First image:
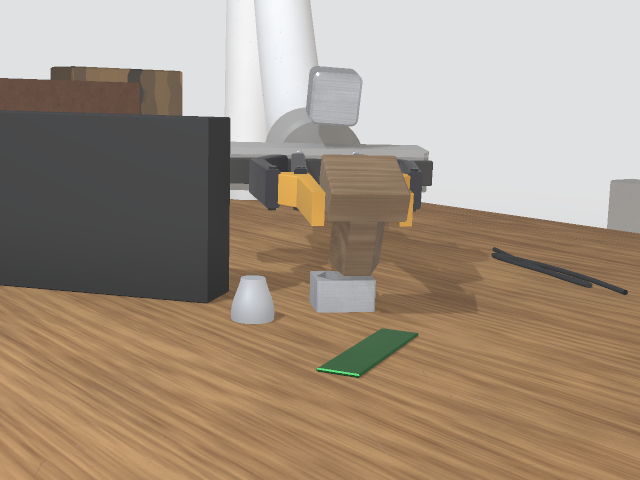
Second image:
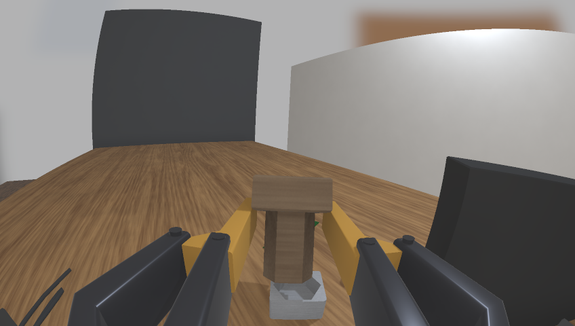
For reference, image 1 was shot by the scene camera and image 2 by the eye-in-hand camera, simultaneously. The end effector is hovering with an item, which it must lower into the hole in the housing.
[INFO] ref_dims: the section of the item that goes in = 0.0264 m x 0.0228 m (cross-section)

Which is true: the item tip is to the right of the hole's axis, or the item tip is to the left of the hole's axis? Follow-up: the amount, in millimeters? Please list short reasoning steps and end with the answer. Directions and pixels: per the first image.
Lower end at (353, 262), hole at (342, 275)
Gap along the axis ≈ 6.6 mm
Pushed straight in, it lands at (353, 275)
Its miss has a component of 10.7 px to the right
Scale that way ≈ 1.98 px/mm
Offset = 10.7 / 1.98 = 5.4 mm
Answer: Right, 5.4 mm
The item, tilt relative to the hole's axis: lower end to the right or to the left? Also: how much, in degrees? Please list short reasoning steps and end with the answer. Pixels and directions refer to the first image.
Lower end at (353, 262)
50 mm back along its center line: (364, 176)
If it were straight, that would be at (356, 163)
The difference has a component of 8.1 px to the right
At about 2.06 px/mm, that's 8.1 / 2.06 = 3.9 mm
Its rear end leans asin(3.9 / 50) = 4° that way, so its lower end points to the left
Answer: Left, 4 deg
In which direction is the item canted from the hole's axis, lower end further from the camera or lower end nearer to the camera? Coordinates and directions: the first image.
Further
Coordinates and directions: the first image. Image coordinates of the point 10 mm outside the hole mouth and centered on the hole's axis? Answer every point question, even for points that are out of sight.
(342, 256)
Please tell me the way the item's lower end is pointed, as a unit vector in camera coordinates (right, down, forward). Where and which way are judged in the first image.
[-0.09, 0.83, 0.55]
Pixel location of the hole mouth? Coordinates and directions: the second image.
(297, 285)
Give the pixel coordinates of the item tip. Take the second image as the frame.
(287, 276)
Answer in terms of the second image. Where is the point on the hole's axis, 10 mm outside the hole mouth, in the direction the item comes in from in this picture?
(298, 272)
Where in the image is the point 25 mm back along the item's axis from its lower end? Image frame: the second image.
(289, 232)
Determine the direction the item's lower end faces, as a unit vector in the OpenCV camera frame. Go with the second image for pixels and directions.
[-0.04, 0.97, -0.23]
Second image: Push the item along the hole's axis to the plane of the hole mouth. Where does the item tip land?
(287, 285)
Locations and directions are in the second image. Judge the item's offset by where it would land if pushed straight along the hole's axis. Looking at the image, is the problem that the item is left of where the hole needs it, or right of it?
It's left of it.
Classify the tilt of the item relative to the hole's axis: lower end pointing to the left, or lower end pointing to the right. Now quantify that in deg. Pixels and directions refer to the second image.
Right, 2 deg
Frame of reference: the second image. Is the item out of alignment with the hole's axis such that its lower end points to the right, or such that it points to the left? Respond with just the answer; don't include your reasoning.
Right
